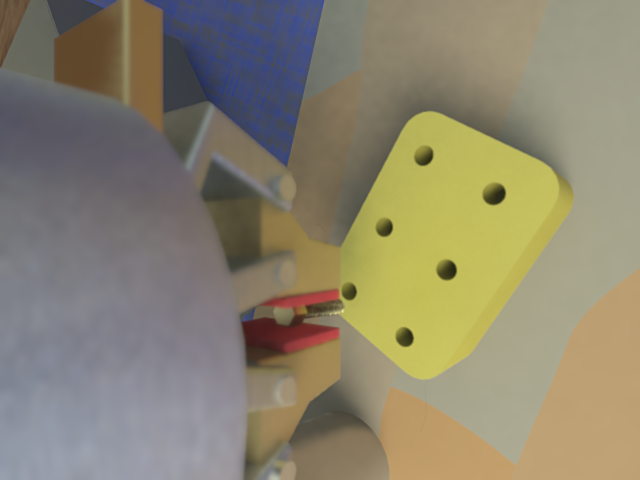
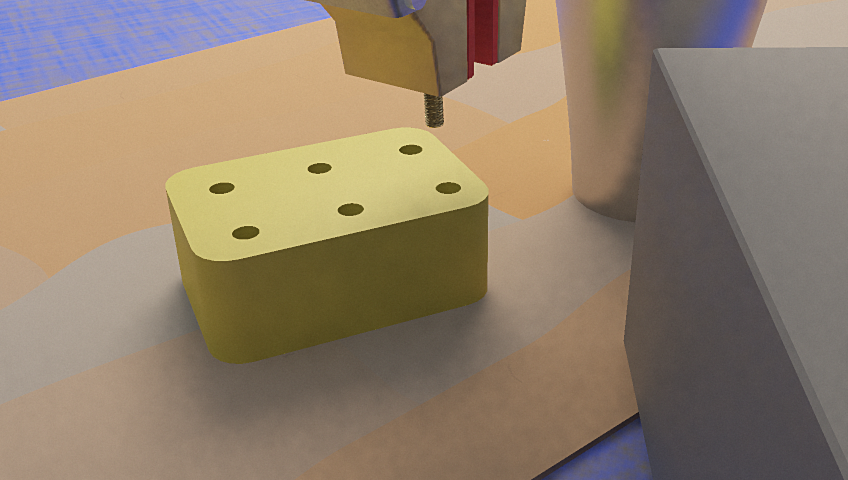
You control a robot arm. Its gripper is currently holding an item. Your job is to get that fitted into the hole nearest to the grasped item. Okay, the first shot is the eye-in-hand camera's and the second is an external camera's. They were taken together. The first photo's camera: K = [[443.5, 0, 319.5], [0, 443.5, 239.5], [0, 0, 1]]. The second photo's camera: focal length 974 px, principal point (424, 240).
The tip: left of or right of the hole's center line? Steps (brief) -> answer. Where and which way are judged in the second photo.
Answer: Tip at (434, 124), hole at (448, 188)
Gap along the axis ≈ 12.5 mm
Pushed straight in, it lands at (435, 177)
Its miss has a component of 12.3 px left
Scale that way ≈ 4.74 px/mm
Offset = 12.3 / 4.74 = 2.6 mm
So: left
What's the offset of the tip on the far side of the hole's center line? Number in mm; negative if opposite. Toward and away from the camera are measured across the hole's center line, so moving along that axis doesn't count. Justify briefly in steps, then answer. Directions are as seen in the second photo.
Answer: The second photo: tip at (434, 124), hole at (448, 188)
The first photo: tip at (338, 306), hole at (348, 291)
Let g be the gap along the axis, d the offset away from the second photo's camera, and s the offset to the right in the second photo
s ≈ -2.6 mm
In the second photo it looks 13.2 mm out along the axis: 0.89 g + 0.46 d = 13.2
In the first photo it looks 3.4 mm across the axis (down is positive): 0.92 d + 0.38 s = 3.4
Solving: g = 12.4 mm, d = 4.8 mm
So: 4.8
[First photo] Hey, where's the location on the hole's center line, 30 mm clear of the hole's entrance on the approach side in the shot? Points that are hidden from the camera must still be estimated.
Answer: (279, 303)
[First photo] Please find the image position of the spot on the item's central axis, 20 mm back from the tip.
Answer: (288, 311)
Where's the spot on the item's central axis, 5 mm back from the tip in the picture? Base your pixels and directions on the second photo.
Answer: (433, 101)
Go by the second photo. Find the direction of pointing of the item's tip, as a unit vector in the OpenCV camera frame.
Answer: [0.06, 0.83, 0.55]
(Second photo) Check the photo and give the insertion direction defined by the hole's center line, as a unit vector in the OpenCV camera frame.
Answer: [0.02, 0.86, 0.51]
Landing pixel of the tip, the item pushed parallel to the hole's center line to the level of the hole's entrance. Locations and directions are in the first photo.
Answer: (363, 300)
